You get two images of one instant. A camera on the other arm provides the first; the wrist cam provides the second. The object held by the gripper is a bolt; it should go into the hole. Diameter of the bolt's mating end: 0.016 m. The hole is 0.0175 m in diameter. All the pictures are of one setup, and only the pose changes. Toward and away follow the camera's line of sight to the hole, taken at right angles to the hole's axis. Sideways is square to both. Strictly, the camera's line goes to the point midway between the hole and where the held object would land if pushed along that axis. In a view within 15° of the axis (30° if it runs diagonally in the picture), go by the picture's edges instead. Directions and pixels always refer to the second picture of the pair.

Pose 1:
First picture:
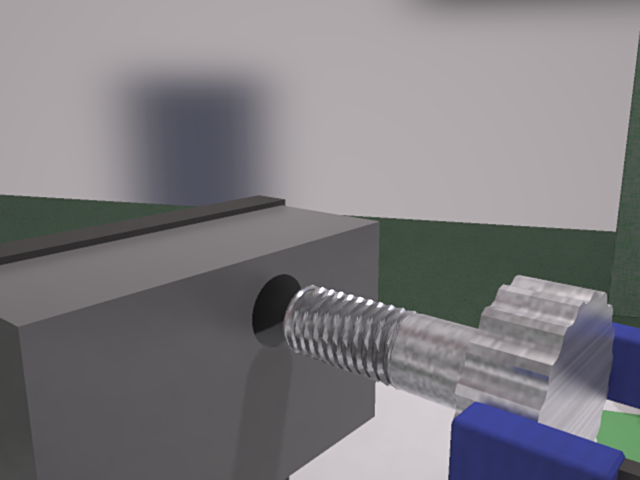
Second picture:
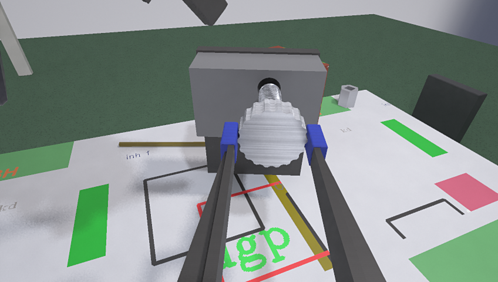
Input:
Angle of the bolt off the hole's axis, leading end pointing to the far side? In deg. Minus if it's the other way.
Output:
0
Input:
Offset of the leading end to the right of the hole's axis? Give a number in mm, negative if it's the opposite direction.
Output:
0
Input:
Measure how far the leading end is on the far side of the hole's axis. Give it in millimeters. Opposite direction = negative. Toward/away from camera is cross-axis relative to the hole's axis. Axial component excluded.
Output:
0
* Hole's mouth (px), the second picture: [269, 88]
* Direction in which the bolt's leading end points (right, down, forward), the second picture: [0.04, -0.58, 0.82]

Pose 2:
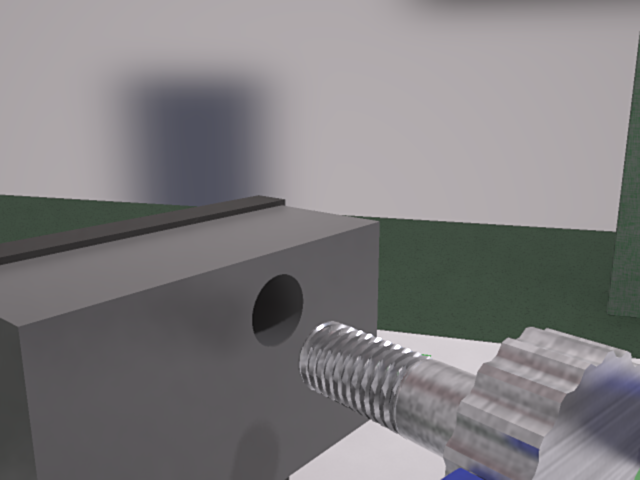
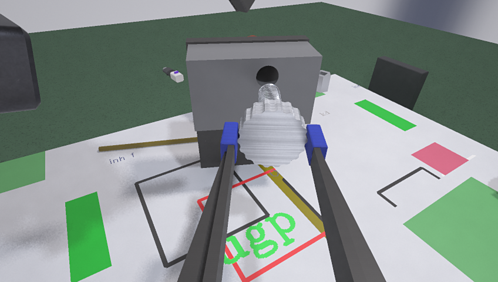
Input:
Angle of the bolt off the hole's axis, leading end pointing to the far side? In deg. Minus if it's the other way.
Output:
5
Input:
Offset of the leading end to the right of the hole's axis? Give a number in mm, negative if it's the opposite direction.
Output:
-4
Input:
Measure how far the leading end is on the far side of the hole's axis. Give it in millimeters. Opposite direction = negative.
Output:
5
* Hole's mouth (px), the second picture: [267, 76]
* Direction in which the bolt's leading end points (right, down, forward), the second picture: [0.03, -0.58, 0.82]

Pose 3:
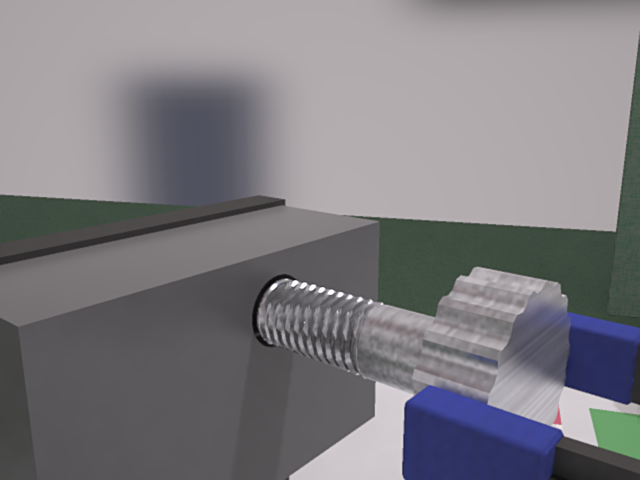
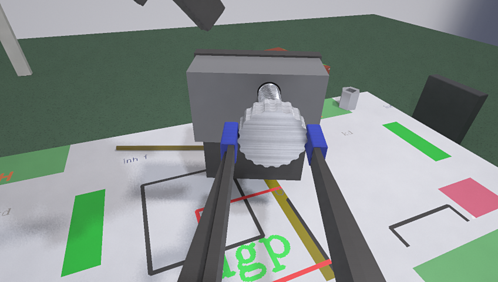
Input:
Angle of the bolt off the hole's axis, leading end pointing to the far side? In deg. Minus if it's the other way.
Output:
0
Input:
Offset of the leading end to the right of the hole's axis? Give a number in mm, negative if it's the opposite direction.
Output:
0
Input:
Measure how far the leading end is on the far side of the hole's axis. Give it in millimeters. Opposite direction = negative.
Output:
0
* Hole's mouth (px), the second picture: [269, 93]
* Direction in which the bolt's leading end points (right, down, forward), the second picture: [0.03, -0.58, 0.82]

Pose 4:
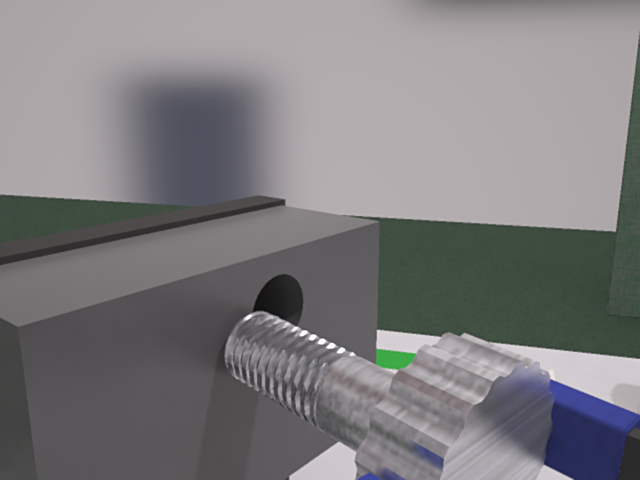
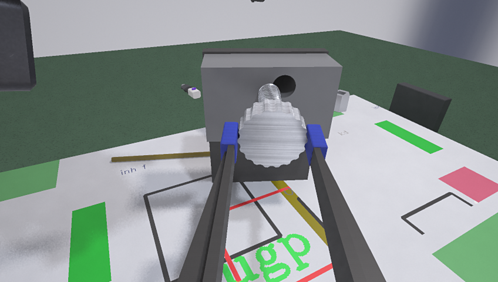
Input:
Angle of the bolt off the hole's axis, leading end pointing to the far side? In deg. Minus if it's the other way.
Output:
-1
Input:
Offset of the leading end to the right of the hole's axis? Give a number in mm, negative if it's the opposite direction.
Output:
-12
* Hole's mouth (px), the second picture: [284, 86]
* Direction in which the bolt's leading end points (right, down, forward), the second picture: [0.03, -0.58, 0.82]

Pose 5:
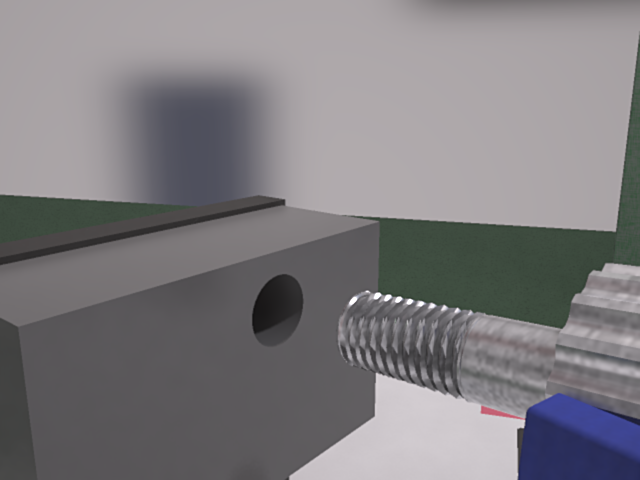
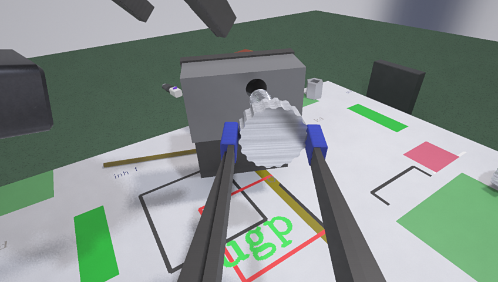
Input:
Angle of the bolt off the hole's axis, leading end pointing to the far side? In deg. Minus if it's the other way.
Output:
5
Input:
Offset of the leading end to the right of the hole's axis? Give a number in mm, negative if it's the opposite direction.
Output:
-1
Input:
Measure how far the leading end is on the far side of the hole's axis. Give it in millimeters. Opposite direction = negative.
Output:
-3
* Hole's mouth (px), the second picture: [256, 88]
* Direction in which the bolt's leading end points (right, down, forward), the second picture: [-0.09, -0.50, 0.86]

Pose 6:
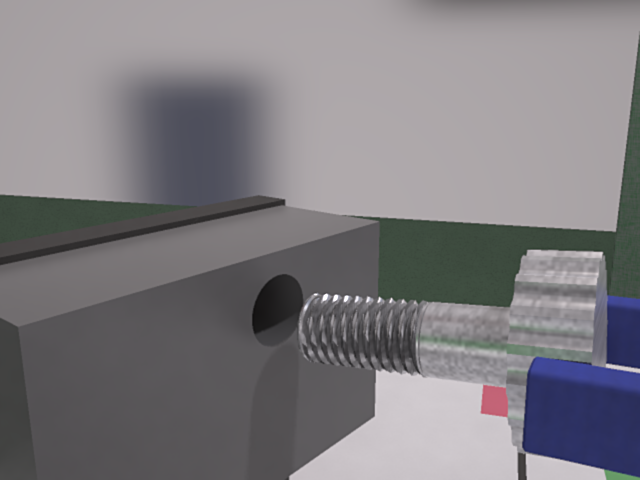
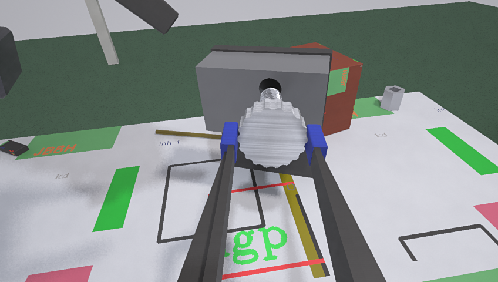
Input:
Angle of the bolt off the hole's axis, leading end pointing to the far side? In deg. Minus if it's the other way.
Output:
9
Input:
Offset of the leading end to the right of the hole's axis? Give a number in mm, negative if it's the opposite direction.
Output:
3
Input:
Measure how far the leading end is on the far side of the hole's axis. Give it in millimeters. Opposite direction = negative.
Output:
2
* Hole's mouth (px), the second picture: [270, 89]
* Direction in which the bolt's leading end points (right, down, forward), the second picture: [0.06, -0.52, 0.85]
